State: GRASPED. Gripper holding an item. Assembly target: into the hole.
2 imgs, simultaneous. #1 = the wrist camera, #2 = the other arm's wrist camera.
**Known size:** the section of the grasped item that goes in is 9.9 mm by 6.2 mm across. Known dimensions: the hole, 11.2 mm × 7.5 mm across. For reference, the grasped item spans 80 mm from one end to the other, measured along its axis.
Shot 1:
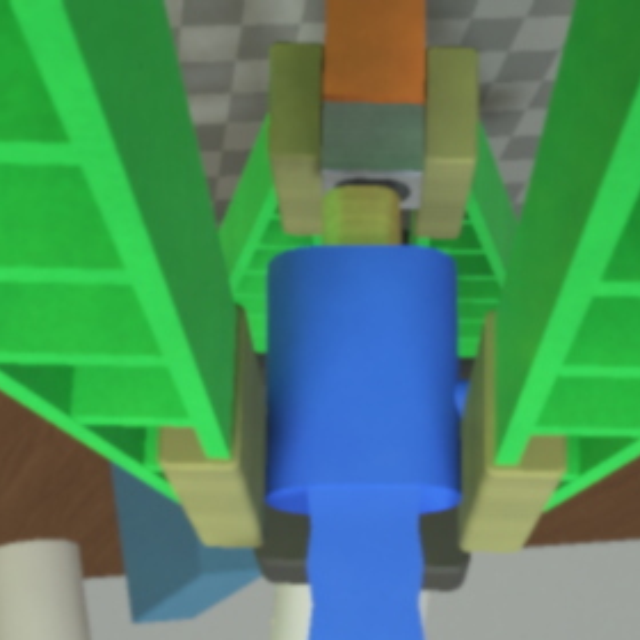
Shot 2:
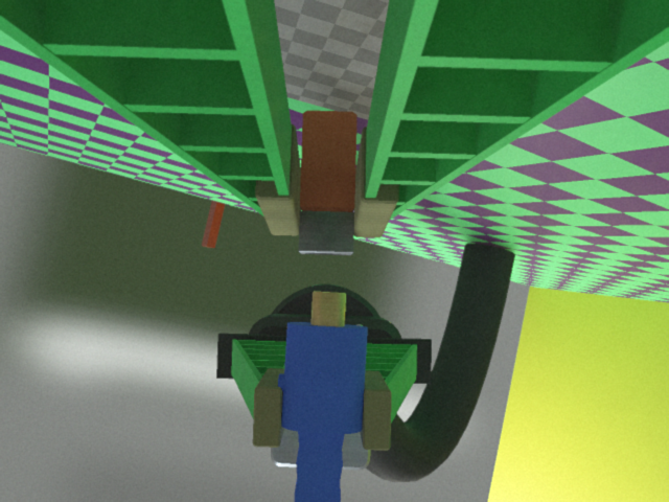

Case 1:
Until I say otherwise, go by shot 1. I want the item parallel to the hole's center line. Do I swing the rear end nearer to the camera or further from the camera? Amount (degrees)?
0.0 degrees
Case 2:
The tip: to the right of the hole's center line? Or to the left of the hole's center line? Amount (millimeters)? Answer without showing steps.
left, 1.4 mm
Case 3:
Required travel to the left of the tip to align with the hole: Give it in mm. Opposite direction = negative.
-1.4
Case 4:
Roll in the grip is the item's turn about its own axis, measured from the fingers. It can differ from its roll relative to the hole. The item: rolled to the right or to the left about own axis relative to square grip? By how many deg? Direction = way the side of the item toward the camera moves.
0.0 degrees
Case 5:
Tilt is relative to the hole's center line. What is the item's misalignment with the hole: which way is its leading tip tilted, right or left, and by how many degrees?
Left, 1.8 degrees
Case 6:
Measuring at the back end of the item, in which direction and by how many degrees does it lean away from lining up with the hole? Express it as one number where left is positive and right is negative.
-1.8°
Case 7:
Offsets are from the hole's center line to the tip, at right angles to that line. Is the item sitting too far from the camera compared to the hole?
No
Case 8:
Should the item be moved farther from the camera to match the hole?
Yes
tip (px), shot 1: [361, 197]
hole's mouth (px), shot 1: [371, 191]
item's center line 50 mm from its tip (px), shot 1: [365, 586]
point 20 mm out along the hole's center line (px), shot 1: [369, 323]
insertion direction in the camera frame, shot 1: [0.02, -0.98, 0.21]
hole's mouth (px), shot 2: [326, 253]
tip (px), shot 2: [329, 292]
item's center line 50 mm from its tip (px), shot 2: [319, 463]
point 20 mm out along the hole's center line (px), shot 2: [323, 329]
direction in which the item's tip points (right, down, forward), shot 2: [0.06, -1.00, 0.05]
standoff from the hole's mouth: 10.5 mm
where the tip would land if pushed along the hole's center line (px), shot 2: [330, 256]
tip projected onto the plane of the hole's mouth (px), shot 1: [362, 122]
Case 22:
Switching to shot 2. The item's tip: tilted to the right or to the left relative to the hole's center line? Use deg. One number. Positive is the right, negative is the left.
+1.8
